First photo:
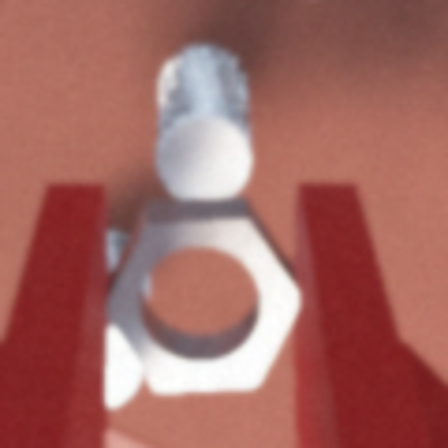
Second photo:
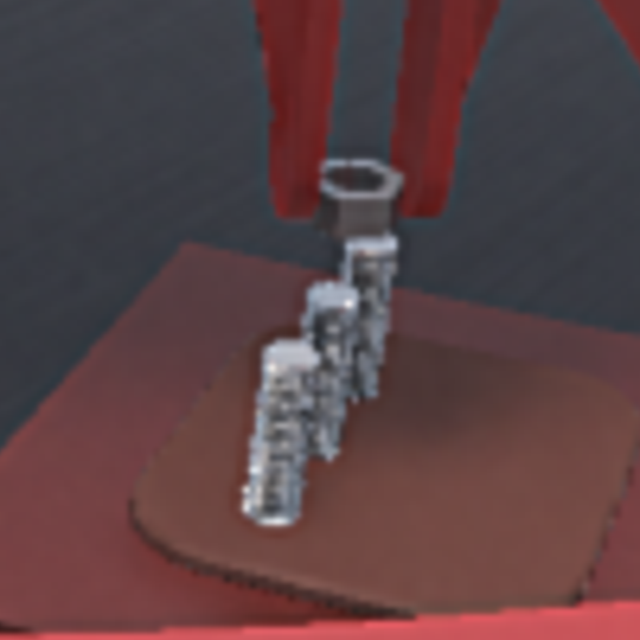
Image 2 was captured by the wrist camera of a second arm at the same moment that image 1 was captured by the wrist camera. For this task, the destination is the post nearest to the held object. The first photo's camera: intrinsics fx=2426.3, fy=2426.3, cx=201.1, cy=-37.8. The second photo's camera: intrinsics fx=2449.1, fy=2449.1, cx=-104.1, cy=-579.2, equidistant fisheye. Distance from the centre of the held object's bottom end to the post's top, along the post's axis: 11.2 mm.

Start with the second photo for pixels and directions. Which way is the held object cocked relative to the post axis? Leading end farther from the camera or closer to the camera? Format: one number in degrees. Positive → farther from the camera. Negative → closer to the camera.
0

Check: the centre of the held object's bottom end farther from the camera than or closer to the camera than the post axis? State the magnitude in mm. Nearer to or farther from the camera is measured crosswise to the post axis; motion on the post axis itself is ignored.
Closer, 3.9 mm

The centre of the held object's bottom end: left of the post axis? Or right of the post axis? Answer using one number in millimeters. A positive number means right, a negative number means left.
0.8
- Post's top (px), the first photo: [203, 160]
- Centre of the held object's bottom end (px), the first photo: [201, 277]
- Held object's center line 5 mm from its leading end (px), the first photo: [201, 304]
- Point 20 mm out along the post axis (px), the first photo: [204, 256]
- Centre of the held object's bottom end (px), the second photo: [350, 220]
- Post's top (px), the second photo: [334, 294]
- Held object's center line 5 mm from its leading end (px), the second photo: [355, 179]
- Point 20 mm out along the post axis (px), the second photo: [353, 132]
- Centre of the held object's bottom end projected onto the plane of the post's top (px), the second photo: [338, 311]
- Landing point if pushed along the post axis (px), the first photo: [201, 221]
